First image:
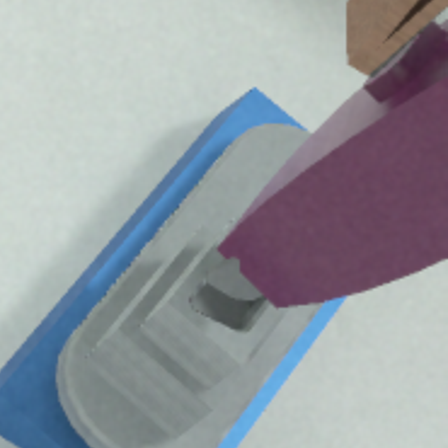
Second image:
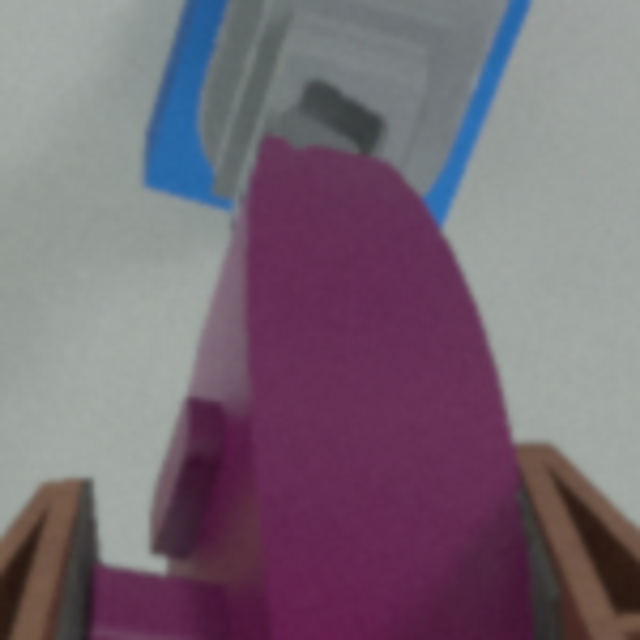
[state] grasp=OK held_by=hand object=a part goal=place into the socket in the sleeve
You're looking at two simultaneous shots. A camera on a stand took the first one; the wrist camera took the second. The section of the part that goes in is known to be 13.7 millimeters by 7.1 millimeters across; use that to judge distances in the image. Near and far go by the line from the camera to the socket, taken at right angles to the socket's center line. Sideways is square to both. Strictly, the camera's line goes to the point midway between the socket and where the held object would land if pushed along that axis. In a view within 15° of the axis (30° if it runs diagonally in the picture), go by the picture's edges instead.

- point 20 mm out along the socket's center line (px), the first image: [323, 215]
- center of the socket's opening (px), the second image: [325, 162]
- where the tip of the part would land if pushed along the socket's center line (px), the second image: [301, 153]
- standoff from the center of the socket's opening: 2.0 mm
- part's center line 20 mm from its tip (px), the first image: [334, 207]
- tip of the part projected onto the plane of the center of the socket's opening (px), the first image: [227, 275]
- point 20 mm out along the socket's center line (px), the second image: [310, 292]
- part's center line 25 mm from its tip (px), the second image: [316, 342]
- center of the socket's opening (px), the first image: [239, 287]
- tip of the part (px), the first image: [235, 268]
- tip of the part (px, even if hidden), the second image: [300, 164]
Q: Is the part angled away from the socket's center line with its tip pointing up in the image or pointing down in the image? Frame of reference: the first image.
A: up
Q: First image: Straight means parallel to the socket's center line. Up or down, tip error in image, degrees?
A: Up 7°
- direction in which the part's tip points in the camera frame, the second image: [-0.07, -0.51, 0.85]
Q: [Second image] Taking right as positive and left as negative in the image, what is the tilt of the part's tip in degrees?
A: -7°
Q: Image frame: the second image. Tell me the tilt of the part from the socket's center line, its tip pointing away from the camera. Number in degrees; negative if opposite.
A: -1
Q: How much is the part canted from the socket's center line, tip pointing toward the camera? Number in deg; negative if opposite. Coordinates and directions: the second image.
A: 1
